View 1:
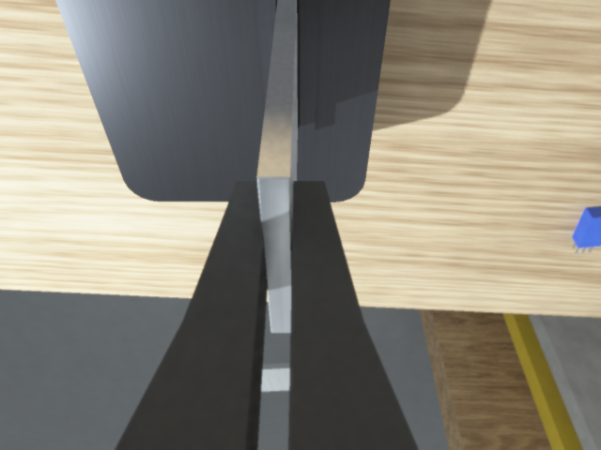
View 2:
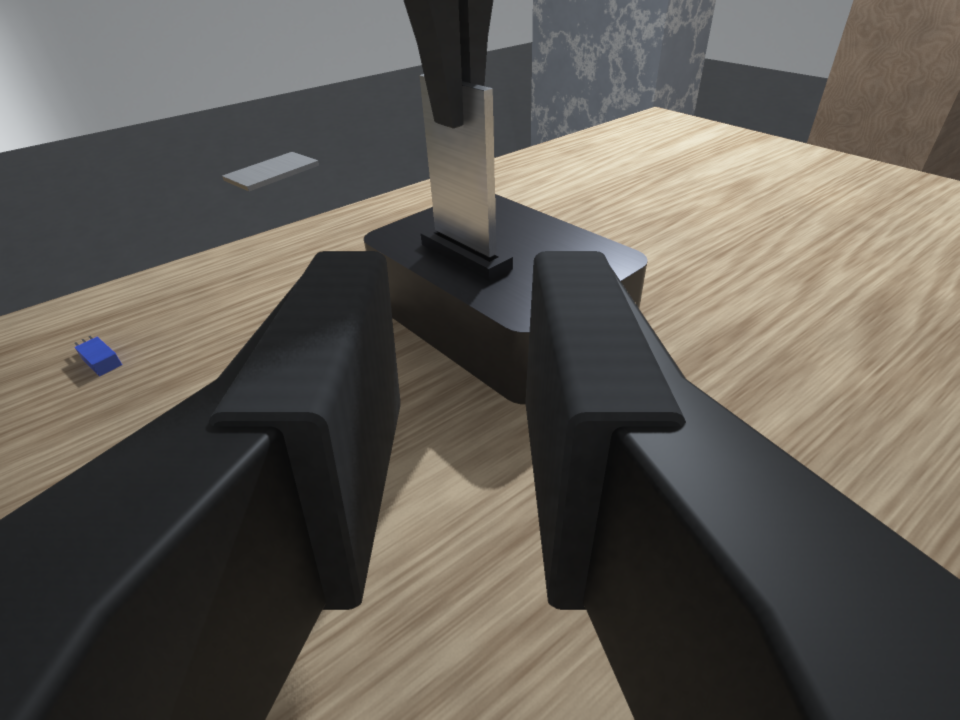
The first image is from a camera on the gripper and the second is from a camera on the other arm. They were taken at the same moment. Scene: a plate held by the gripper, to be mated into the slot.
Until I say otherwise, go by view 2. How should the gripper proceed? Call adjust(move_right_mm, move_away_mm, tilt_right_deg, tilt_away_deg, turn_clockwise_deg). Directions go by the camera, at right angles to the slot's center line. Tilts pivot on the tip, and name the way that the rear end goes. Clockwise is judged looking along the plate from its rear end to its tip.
adjust(0.0, 0.0, 0, 0, 0)
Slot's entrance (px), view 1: (289, 66)
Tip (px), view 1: (289, 68)
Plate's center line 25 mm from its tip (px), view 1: (286, 118)
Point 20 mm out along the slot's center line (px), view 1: (287, 104)
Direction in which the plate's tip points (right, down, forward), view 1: [0.01, -0.72, 0.69]
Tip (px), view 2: (464, 241)
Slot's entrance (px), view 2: (464, 244)
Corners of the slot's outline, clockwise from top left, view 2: (434, 232), (442, 229), (497, 256), (489, 261)
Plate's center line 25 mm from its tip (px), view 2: (461, 191)
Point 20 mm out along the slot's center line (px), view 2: (462, 205)
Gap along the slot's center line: 1.5 mm
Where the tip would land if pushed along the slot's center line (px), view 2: (464, 244)
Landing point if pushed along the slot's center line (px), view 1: (289, 66)
